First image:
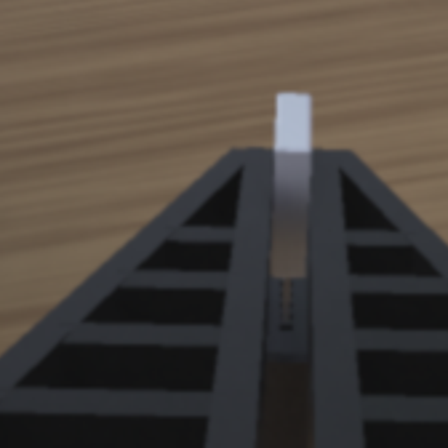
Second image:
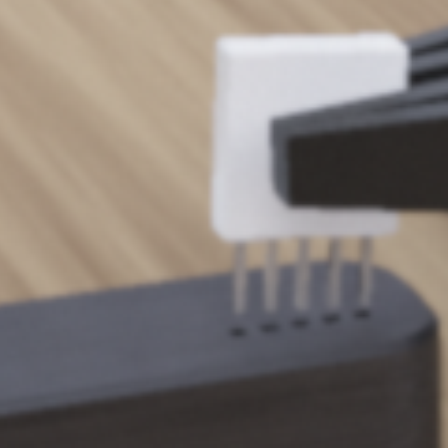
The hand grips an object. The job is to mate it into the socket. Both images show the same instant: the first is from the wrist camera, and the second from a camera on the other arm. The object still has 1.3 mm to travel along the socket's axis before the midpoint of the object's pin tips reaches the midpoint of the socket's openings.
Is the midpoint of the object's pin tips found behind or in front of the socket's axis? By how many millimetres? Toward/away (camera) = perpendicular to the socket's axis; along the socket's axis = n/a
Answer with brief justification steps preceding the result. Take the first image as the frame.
The first image: tip at [286, 294], socket at [286, 305]
The second image: tip at [301, 307], socket at [300, 322]
Let g be the gap along the axis, d the offset away from the first image's camera, and s the offset to the right in the first image
s ≈ 0.0 mm
In the first image it looks 1.1 mm out along the axis: 0.89 g + 0.46 d = 1.1
In the second image it looks 0.1 mm across the axis (right is positive): -0.96 d - 0.27 s = 0.1
Solving: g = 1.3 mm, d = -0.1 mm
Answer: in front, 0.1 mm
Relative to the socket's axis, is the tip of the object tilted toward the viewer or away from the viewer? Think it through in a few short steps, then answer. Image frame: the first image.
If it were straight, the object would be seen about 63° from end-on
It's seen about 58° from end-on
Its back end leans 63 - 58 = 5° toward the viewer, so its tip points away from the viewer
Answer: away
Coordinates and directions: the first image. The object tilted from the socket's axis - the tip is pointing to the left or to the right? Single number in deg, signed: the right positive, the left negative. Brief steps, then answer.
Tip at [286, 294]
20 mm back along its center line: [293, 126]
If it were straight, that would be at [290, 120]
The difference has a component of 3.1 px to the right
At about 9.71 px/mm, that's 3.1 / 9.71 = 0.3 mm
Its back end leans asin(0.3 / 20) = 1° that way, so its tip points to the left
Answer: -1
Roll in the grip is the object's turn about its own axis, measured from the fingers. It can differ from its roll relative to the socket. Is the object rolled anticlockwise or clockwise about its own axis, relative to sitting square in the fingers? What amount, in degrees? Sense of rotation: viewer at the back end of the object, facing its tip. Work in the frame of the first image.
0°
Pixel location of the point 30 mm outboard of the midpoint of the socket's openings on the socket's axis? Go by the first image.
[293, 39]
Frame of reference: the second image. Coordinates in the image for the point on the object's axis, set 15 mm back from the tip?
[309, 118]
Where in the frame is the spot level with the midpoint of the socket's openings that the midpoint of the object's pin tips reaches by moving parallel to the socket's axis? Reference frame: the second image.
[302, 322]
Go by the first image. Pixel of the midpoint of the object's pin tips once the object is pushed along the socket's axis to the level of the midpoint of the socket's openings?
[285, 305]
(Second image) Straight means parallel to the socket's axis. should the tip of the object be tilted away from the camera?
yes
